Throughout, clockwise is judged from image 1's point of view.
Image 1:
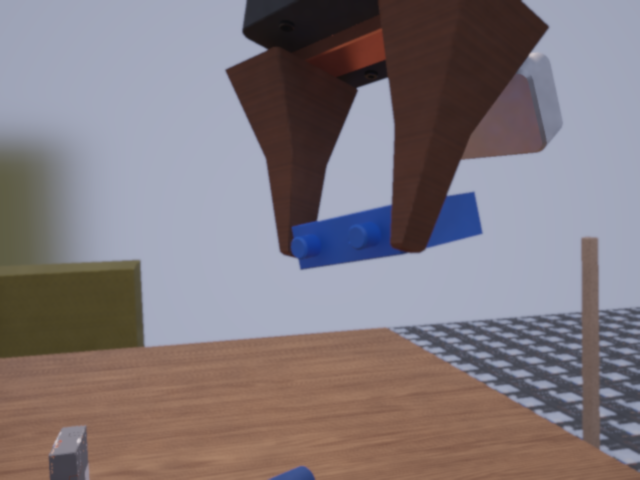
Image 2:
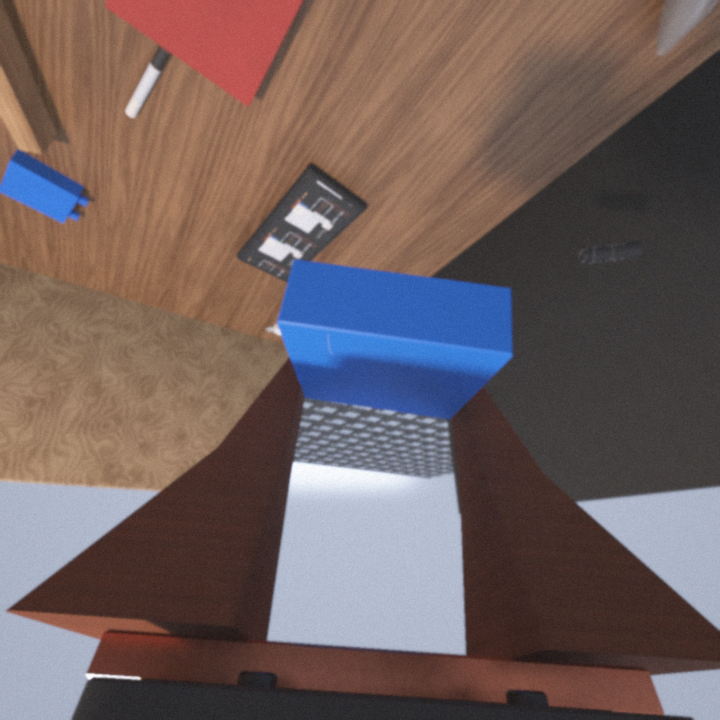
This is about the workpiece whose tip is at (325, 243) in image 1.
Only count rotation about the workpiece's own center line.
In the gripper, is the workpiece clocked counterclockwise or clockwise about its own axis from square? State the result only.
Counterclockwise
